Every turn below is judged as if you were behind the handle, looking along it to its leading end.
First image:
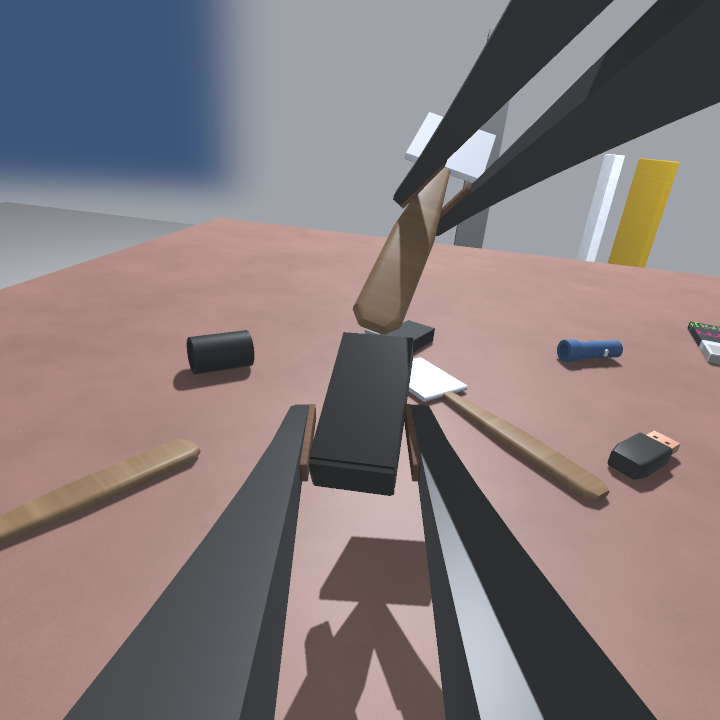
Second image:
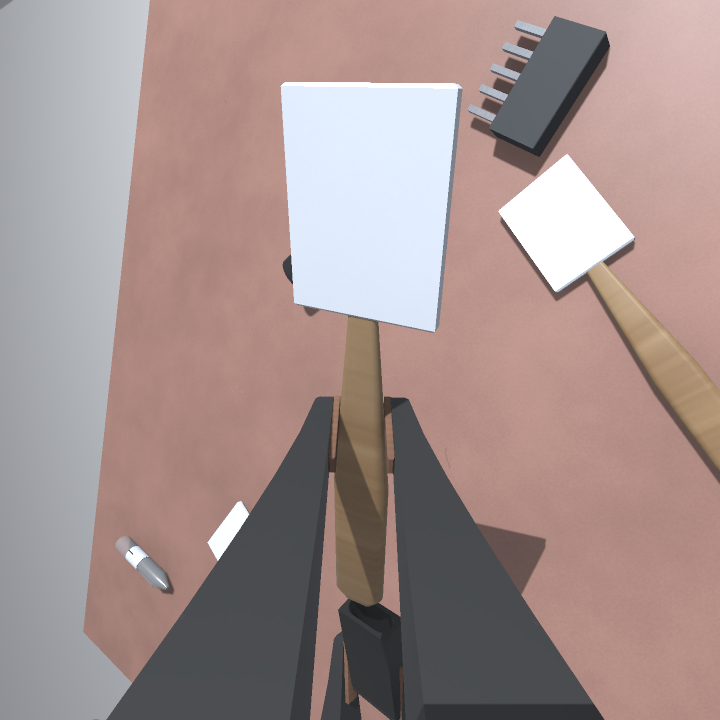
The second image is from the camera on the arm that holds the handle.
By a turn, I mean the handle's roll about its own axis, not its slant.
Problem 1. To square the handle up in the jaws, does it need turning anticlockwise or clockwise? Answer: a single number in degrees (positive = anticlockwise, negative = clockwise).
25
